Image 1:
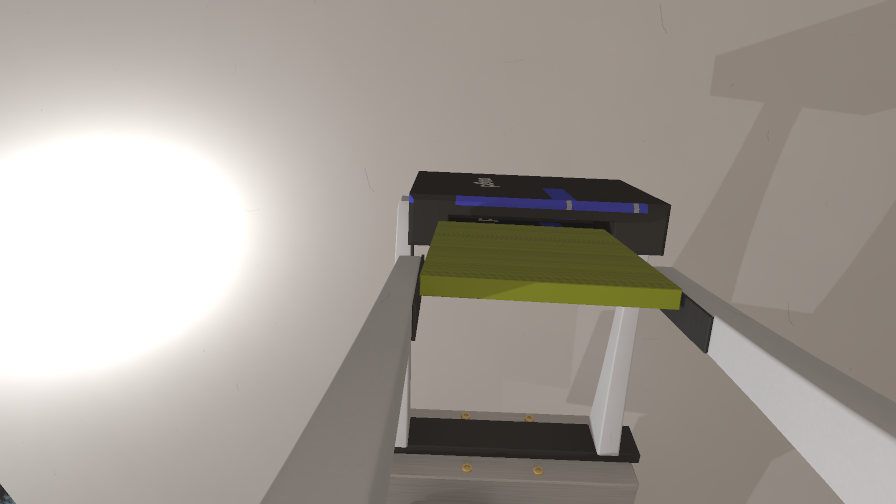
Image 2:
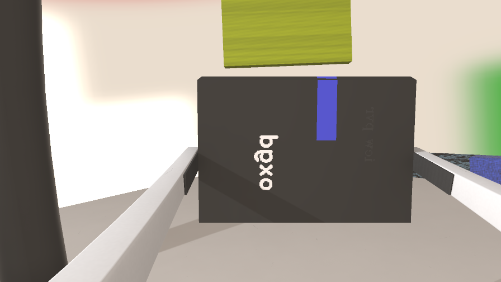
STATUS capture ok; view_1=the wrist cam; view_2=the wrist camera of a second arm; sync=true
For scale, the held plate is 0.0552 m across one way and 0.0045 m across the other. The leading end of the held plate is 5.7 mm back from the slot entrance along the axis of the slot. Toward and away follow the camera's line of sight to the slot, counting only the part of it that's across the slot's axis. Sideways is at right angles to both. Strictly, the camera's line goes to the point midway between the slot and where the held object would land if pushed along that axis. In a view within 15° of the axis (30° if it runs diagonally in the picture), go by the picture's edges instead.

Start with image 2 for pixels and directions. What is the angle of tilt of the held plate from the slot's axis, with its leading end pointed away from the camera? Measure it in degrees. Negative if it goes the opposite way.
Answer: -2.6
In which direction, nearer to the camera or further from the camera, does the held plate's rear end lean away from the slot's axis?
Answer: Further
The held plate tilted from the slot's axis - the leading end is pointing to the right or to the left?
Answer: Right
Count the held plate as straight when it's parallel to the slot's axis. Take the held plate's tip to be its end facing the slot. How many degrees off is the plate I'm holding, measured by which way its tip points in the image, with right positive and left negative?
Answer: 2.6°
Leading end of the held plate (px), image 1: [520, 231]
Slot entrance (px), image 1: [531, 228]
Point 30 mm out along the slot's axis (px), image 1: [545, 251]
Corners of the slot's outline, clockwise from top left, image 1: [448, 214], [615, 222], [613, 241], [447, 234]
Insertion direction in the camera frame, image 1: [0.00, -0.27, 0.96]
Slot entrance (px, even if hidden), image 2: [297, 78]
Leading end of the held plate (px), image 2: [287, 65]
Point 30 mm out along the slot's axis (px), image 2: [298, 7]
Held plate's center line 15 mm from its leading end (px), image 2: [286, 30]
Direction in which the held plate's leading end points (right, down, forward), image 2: [0.04, 1.00, 0.03]
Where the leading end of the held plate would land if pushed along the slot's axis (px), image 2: [287, 78]
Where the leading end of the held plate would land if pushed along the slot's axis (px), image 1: [518, 227]
